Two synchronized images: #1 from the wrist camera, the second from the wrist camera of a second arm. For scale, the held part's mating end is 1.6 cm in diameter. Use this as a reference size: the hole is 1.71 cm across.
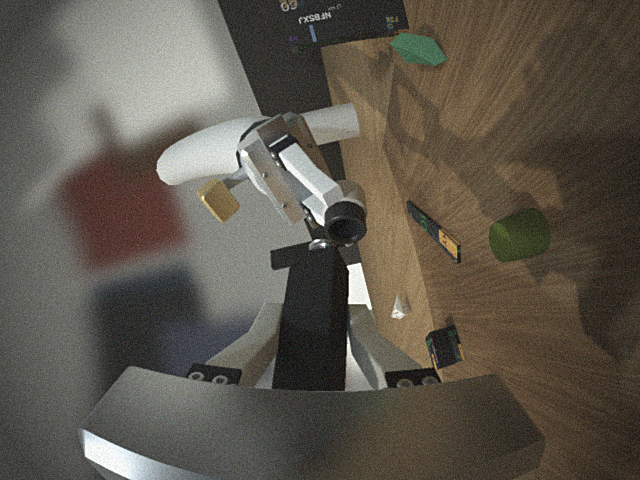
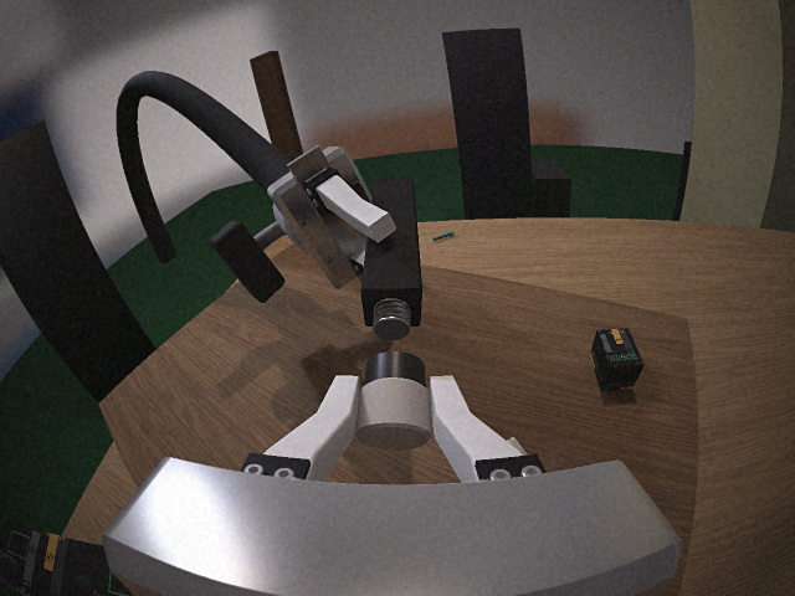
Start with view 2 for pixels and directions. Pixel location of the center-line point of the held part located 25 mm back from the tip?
(392, 286)
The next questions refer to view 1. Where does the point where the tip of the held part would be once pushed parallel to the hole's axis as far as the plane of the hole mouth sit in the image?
(323, 234)
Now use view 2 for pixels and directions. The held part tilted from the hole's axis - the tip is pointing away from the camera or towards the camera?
away
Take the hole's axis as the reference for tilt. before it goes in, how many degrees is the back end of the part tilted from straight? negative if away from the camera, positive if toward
+2°
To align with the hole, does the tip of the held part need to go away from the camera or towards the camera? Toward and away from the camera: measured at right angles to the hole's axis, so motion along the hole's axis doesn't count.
away
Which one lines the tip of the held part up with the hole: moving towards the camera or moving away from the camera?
away
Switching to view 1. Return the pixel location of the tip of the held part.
(322, 247)
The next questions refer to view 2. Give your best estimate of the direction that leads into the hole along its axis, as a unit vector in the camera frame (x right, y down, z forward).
[-0.02, 0.71, -0.70]
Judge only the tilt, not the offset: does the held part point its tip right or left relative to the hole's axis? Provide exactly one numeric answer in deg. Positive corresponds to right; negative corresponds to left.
1
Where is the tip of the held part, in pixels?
(391, 330)
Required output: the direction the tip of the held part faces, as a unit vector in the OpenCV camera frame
[0.00, 0.74, -0.67]
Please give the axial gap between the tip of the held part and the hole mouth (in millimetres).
9.6
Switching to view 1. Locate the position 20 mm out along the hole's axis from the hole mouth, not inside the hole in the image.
(346, 258)
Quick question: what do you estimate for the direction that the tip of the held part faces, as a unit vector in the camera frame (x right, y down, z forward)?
[0.07, -0.76, 0.65]
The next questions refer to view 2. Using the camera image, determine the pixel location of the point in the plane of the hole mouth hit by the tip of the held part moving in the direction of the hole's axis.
(390, 349)
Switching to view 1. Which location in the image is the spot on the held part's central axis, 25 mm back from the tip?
(319, 284)
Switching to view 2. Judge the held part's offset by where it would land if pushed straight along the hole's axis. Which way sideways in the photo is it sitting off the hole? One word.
left
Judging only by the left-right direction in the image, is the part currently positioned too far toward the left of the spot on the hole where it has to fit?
Yes
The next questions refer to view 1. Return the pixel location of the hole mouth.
(345, 231)
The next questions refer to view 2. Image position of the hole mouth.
(395, 367)
